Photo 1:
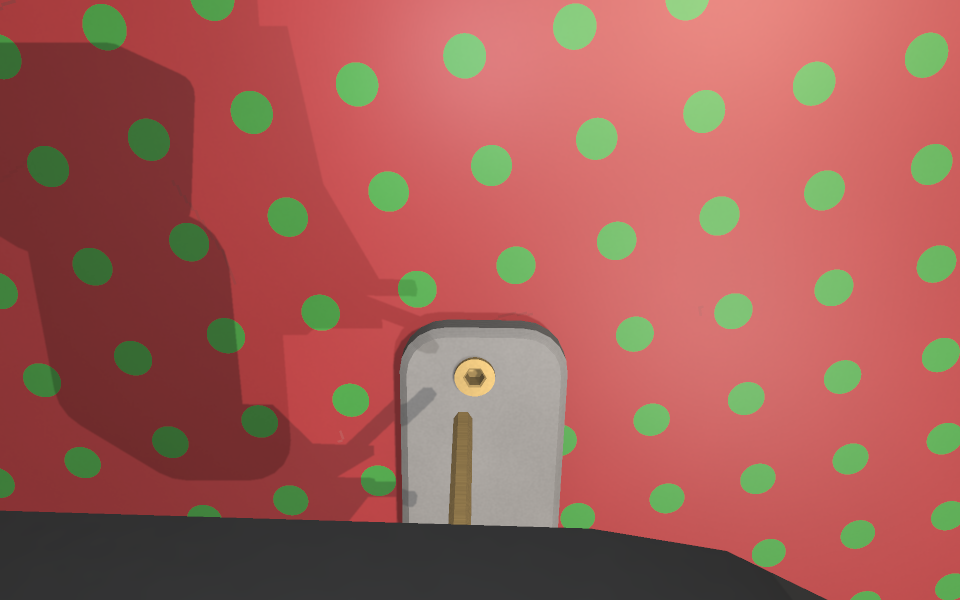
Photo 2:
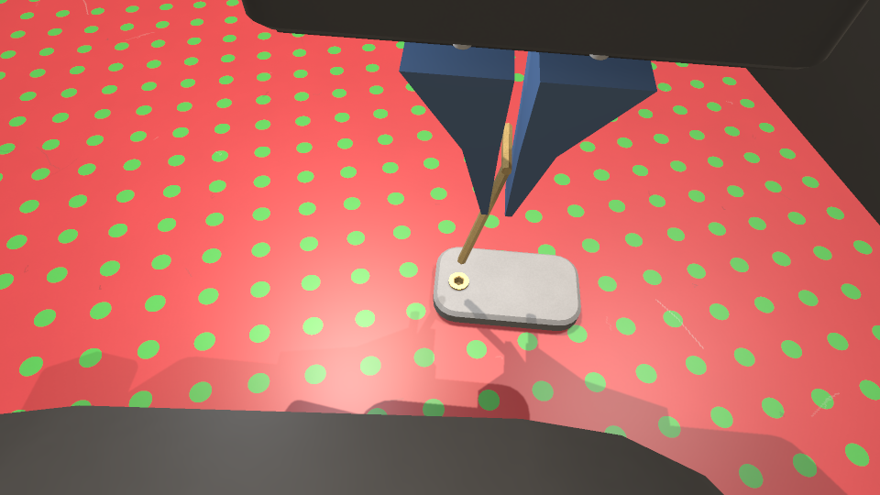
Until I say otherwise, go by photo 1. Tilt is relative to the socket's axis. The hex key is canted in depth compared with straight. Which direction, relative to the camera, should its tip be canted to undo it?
Away from the camera
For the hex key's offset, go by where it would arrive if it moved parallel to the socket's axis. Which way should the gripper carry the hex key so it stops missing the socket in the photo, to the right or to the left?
It should carry it to the right.
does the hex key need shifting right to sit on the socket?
yes
